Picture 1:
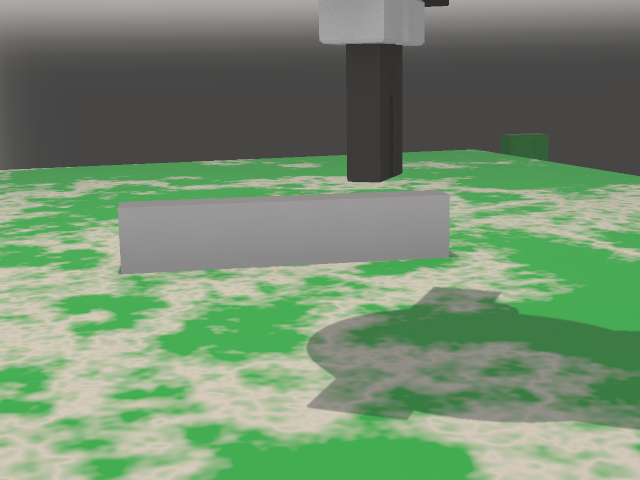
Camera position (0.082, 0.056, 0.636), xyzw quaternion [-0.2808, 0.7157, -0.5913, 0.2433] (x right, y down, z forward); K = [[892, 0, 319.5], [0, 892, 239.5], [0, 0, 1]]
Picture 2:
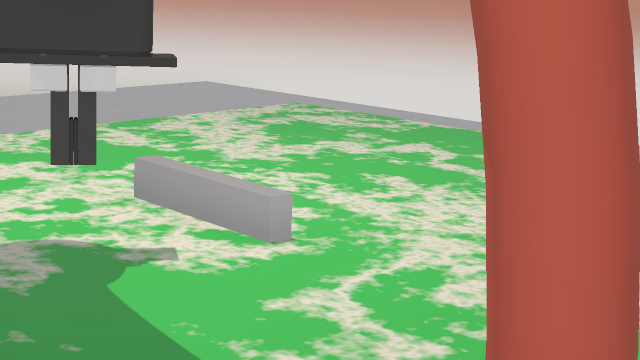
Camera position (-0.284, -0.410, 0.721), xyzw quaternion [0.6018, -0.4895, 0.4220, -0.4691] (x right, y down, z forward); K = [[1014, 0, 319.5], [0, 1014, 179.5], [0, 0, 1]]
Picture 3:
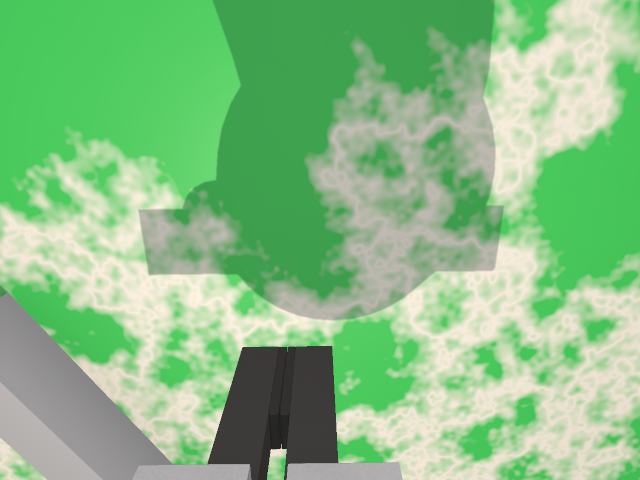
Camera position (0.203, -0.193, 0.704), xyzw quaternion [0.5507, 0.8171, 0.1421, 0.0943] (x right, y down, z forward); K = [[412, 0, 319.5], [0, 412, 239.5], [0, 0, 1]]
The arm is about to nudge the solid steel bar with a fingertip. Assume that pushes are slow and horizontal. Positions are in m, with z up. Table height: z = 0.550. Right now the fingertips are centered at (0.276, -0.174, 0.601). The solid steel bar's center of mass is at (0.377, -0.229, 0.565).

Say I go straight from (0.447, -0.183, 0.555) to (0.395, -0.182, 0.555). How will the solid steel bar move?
It slides, and turns counterclockwise by about 20° (seen from above).
